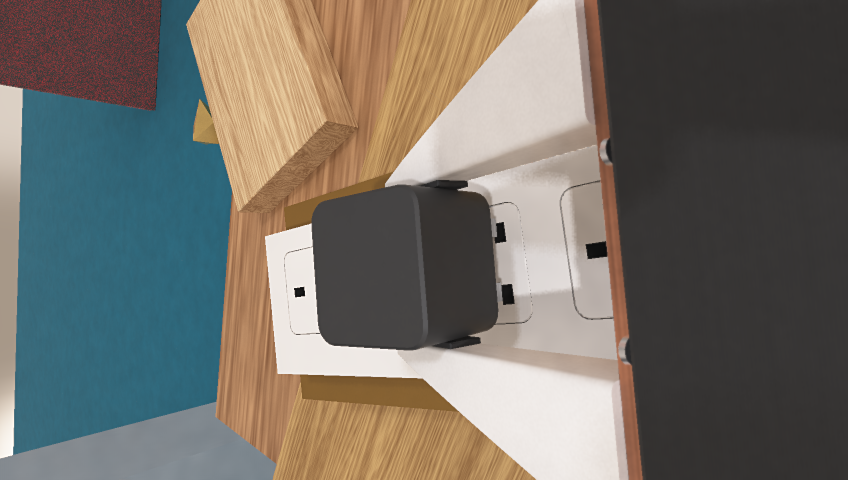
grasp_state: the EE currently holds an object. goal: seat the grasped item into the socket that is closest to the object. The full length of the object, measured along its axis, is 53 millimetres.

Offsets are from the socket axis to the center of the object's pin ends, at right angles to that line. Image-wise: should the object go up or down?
Down
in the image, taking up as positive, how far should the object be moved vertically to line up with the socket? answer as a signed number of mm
-2.0 mm
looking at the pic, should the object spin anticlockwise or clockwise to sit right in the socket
anticlockwise
